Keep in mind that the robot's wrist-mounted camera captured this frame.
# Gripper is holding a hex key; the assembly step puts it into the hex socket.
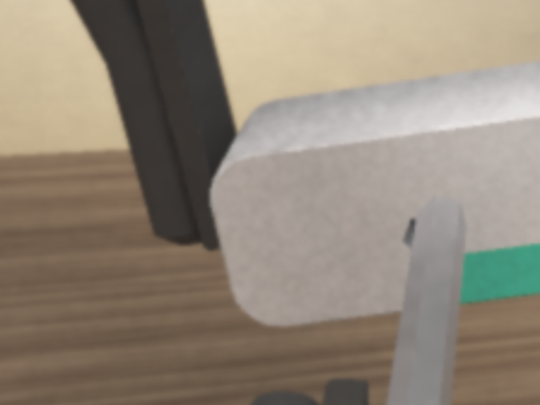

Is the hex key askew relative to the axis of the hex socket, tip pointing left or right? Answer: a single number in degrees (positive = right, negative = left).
-1
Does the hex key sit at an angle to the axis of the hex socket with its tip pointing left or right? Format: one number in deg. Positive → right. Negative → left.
-1
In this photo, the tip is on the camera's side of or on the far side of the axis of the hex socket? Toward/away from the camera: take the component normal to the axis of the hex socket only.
camera's side
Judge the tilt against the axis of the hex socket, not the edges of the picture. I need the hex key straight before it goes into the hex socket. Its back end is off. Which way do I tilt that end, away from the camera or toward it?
Toward the camera.
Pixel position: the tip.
(442, 217)
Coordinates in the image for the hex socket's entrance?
(427, 237)
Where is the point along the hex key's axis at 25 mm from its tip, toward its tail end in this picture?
(424, 360)
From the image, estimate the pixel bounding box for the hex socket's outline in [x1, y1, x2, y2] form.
[403, 215, 451, 259]
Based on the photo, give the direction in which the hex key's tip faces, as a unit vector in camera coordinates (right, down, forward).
[0.02, -0.45, 0.89]
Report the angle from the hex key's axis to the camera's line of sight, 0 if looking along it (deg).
23°
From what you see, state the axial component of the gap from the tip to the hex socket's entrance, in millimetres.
6 mm
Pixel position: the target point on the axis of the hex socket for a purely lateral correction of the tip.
(422, 262)
